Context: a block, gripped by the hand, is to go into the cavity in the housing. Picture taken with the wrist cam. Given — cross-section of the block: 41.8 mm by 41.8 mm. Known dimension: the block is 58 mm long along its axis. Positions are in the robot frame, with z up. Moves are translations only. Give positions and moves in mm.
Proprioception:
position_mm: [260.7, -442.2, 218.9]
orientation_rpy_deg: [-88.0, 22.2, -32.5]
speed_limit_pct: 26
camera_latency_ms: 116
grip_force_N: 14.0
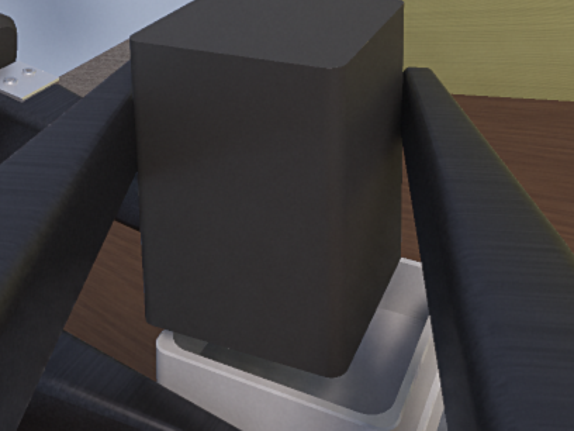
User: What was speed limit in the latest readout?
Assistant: 26%
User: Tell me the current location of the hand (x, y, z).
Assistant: [260.7, -442.2, 218.9]
